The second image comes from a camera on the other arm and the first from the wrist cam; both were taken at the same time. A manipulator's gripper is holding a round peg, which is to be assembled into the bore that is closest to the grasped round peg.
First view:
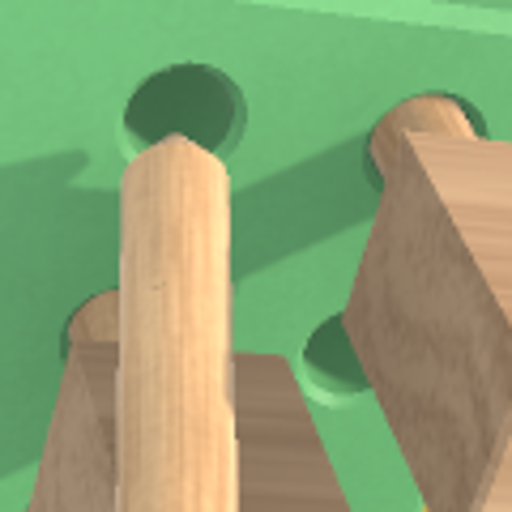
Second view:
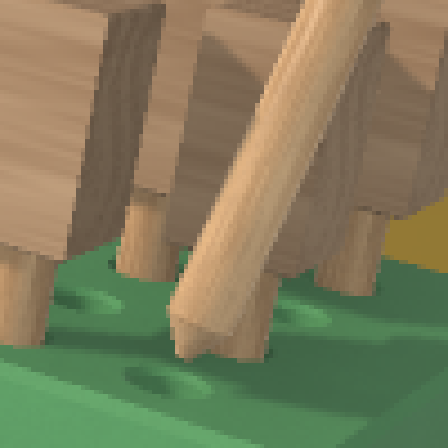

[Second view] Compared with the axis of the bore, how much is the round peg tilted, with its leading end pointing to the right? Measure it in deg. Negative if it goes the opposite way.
-12.5
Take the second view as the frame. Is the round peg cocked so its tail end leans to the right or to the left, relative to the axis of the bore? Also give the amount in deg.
Right, 12.5 degrees
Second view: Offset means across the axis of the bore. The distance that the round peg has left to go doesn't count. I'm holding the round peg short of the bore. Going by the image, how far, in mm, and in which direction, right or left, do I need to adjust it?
1.1 mm, left
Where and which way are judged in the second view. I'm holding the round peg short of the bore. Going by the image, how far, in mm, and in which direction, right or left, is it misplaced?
1.1 mm, right
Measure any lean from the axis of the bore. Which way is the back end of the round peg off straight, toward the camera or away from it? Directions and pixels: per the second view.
Away from the camera, by 7.8°.
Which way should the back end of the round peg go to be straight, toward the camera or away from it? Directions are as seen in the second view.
Toward the camera, by 7.8°.
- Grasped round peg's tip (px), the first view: (175, 142)
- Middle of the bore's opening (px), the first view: (181, 122)
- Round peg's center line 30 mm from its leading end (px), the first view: (176, 477)
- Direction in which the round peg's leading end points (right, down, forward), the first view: [-0.01, -0.69, 0.72]
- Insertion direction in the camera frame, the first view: [-0.22, -0.56, 0.80]
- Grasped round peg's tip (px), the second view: (183, 357)
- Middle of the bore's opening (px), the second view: (167, 382)
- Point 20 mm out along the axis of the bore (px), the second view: (204, 196)
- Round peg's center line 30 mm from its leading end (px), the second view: (304, 87)
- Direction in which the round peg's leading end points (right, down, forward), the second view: [-0.36, 0.91, 0.19]
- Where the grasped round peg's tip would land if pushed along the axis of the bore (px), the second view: (177, 385)
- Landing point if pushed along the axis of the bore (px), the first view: (165, 119)
